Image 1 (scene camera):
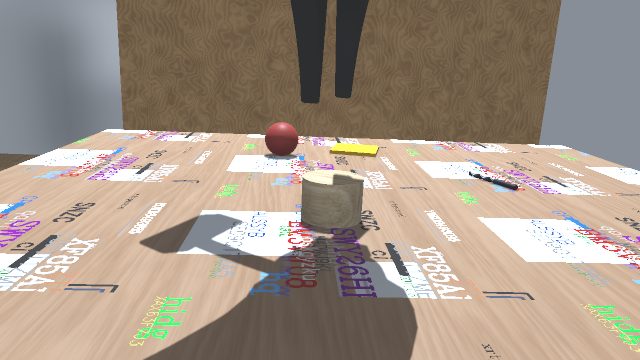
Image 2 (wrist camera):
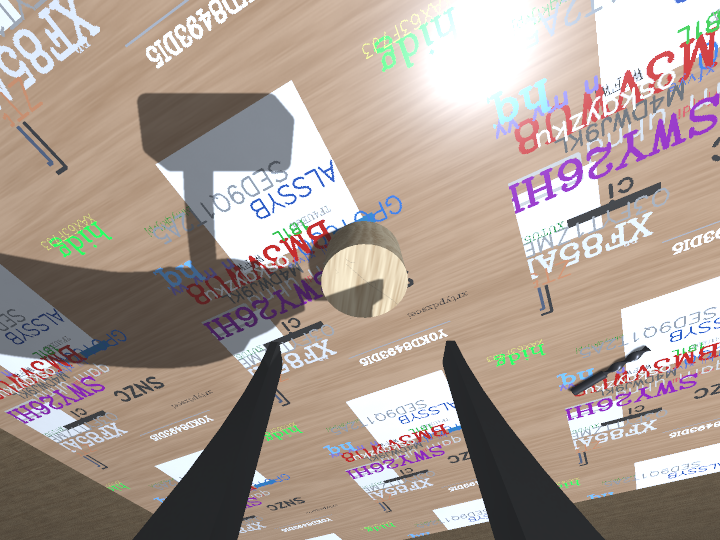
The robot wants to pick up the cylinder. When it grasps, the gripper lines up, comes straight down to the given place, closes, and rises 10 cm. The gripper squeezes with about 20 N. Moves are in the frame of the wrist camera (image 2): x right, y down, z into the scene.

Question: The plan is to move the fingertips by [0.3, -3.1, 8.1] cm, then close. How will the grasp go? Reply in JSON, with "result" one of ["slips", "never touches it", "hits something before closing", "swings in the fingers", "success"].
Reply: {"result": "success"}

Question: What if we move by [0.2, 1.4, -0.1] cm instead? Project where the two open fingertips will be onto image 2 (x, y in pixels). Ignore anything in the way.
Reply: [286, 391] and [450, 390]

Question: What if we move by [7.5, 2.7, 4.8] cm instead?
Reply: [444, 378] and [560, 377]

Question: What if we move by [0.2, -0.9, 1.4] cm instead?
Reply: [293, 322] and [438, 321]

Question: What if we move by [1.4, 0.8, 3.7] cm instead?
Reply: [327, 349] and [451, 348]
